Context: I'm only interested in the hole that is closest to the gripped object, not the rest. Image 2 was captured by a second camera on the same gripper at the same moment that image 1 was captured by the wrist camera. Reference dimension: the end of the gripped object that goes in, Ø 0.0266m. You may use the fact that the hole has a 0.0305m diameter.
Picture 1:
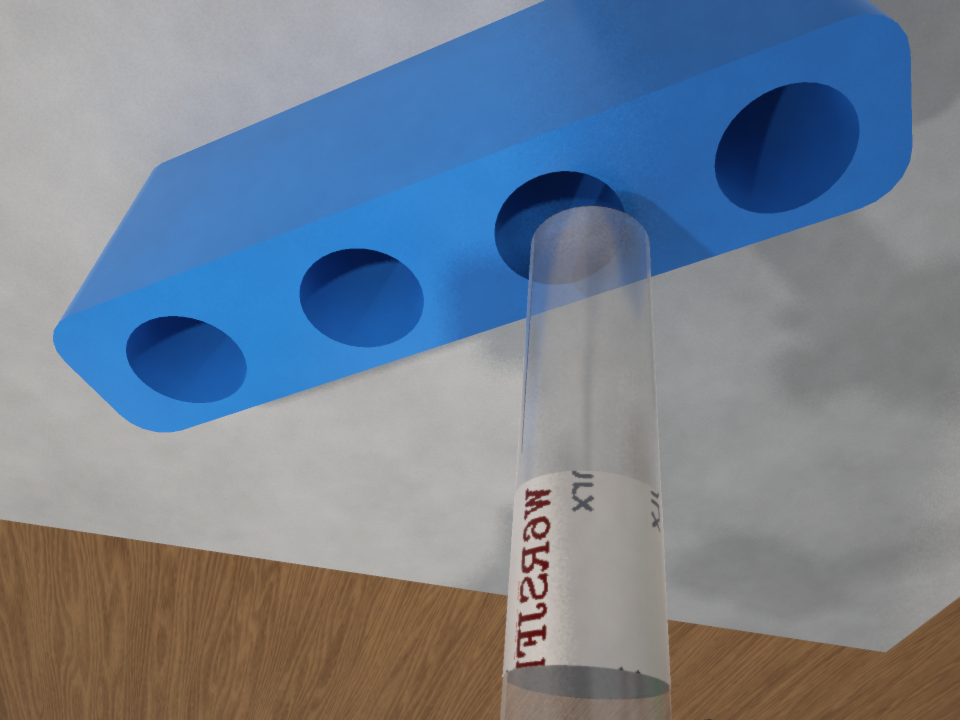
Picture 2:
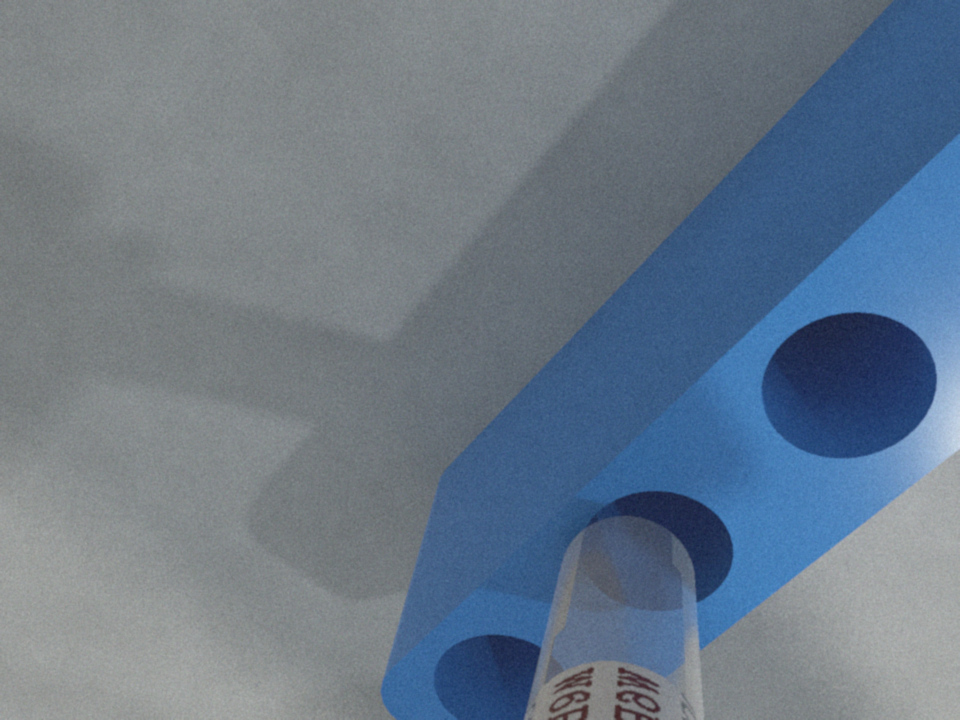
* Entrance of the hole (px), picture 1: (560, 231)
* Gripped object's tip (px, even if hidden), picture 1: (589, 244)
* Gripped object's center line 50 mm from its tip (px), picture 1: (587, 441)
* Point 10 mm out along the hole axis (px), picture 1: (564, 255)
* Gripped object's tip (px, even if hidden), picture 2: (627, 577)
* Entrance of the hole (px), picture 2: (656, 552)
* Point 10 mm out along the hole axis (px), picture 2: (656, 585)
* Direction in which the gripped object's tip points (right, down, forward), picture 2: [0.16, -0.21, 0.96]
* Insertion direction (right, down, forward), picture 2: [0.13, -0.48, 0.87]
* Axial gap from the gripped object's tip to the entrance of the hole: 5 mm
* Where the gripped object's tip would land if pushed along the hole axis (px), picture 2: (627, 561)
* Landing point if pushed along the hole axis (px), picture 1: (586, 232)
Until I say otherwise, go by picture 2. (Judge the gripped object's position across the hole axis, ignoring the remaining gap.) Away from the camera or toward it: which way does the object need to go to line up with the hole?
toward
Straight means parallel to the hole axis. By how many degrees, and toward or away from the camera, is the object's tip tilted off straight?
16.8 degrees, away from the camera.
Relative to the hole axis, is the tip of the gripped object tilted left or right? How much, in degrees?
Right, 1.1°
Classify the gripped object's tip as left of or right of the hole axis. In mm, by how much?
Left, 6 mm
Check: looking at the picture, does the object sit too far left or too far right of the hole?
Too far left
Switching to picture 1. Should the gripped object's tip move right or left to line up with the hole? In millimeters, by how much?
Left, 6 mm
